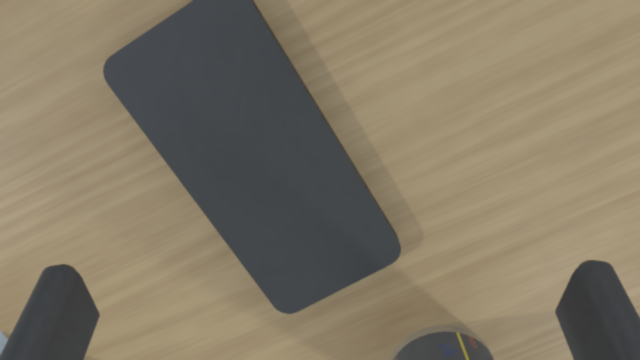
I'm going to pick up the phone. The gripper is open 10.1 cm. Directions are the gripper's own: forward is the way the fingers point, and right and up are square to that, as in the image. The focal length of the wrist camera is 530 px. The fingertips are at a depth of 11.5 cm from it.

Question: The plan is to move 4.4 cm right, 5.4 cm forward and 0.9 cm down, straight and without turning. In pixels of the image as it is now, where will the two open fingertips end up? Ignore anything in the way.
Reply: (304, 161) and (638, 158)

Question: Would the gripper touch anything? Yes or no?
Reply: No

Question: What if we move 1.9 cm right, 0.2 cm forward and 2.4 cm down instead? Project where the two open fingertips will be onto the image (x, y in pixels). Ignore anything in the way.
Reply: (201, 339) and (606, 336)

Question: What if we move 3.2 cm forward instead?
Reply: (133, 188) and (518, 184)

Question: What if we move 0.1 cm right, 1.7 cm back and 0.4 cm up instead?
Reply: (64, 347) and (601, 344)

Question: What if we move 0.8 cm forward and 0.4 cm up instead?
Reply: (100, 248) and (553, 244)
